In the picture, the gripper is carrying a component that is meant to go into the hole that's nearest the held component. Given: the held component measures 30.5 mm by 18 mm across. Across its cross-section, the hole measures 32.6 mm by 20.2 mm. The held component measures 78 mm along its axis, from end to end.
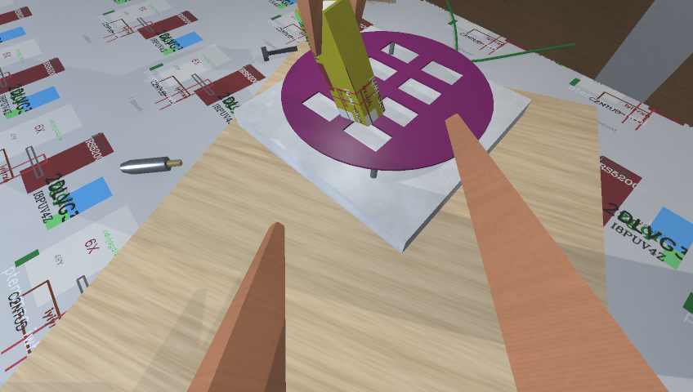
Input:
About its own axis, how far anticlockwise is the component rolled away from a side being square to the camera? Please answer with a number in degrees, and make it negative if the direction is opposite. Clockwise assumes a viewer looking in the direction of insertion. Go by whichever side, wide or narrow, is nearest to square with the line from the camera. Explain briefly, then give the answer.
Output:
Across its bottom, its midline runs from [355, 121] to [370, 108]
Square to the camera, that would run from [352, 119] to [373, 110]
So it's rolled about 32° anticlockwise
Answer: 32

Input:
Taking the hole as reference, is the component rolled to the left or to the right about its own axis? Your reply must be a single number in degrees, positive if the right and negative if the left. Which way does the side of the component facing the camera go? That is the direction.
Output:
-4

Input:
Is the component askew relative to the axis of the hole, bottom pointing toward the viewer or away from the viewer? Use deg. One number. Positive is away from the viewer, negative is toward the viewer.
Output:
-6

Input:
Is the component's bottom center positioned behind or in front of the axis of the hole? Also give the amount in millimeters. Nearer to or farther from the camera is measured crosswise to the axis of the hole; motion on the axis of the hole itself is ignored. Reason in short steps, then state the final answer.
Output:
Bottom at [363, 114], hole at [367, 133]
Gap along the axis ≈ 10.2 mm
Pushed straight in, it lands at [362, 125]
Its miss has a component of 7.8 px away from the viewer
Scale that way ≈ 0.95 px/mm
Offset = 7.8 / 0.95 = 8.2 mm
Answer: behind, 8.2 mm

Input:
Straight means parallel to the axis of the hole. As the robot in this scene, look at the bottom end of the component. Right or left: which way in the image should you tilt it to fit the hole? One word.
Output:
left

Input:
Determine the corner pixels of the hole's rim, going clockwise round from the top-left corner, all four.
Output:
[342, 129], [360, 116], [393, 136], [375, 151]

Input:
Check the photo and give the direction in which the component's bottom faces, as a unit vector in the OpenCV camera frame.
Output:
[0.35, 0.62, 0.71]

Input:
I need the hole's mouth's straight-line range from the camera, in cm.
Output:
23.6 cm

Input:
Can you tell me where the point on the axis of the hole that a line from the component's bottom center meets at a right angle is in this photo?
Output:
[368, 122]
